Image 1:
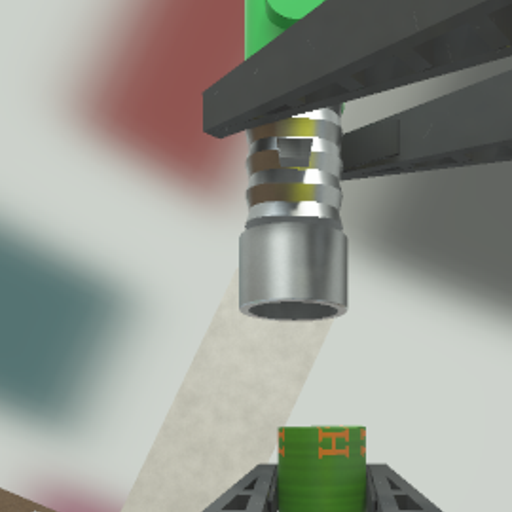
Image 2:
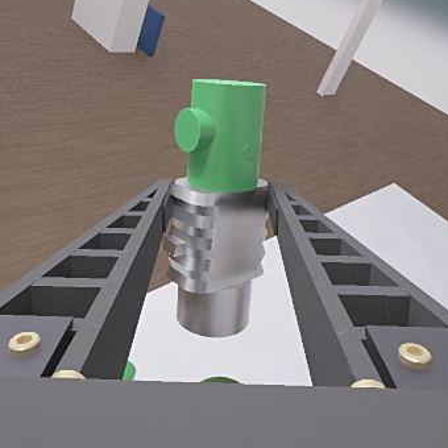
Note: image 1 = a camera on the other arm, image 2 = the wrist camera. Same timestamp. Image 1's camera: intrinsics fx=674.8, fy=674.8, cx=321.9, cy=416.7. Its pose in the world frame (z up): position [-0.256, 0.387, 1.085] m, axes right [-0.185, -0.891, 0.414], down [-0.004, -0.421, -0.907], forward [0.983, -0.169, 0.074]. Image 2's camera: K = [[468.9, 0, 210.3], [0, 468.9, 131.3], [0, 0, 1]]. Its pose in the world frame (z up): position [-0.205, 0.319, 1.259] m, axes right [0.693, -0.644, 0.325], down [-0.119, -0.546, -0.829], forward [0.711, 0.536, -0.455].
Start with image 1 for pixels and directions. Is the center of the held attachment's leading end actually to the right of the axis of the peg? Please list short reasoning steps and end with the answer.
Leading end at (293, 311), peg at (321, 426)
Gap along the axis ≈ 29.6 mm
Pushed straight on, it lands at (294, 427)
Its miss has a component of 26.8 px left
Scale that way ≈ 3.91 px/mm
Offset = 26.8 / 3.91 = 6.9 mm
Answer: no
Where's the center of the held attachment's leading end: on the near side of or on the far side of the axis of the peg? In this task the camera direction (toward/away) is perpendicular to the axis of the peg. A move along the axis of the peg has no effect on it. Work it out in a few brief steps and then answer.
Image 1: leading end at (293, 311), peg at (321, 426)
Image 2: leading end at (212, 316), peg at (220, 396)
Let g be the gap along the axis, d the offset away from image 1's camera, and s the offset to the right in image 1
s ≈ -6.9 mm
In image 1 it looks 29.6 mm out along the axis: 1.0 g + 0.02 d = 29.6
In image 2 it looks -3.5 mm across the axis (right is positive): 0.78 d + 0.63 s = -3.5
Solving: g = 29.6 mm, d = 1.1 mm
Answer: far side
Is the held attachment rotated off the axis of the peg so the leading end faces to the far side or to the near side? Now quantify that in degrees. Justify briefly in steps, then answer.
Leading end at (293, 311)
50 mm back along its center line: (294, 120)
If it were straight, that would be at (291, 115)
The difference has a component of 4.5 px to the far side
At about 1.7 px/mm, that's 4.5 / 1.7 = 2.6 mm
Its tail end leans asin(2.6 / 50) = 3° that way, so its leading end points to the near side
Answer: near side, 3°
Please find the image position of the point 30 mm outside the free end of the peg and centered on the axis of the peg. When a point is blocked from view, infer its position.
(320, 309)
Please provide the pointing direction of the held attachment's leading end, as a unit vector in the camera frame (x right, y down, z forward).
[0.00, 1.00, -0.05]
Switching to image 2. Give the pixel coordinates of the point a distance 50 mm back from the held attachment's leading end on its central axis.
(221, 190)
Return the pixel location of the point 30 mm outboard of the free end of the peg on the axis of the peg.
(221, 325)
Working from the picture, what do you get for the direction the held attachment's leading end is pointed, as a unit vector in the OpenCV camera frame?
[-0.07, 0.99, 0.16]
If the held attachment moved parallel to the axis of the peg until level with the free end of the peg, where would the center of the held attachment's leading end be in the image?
(211, 385)
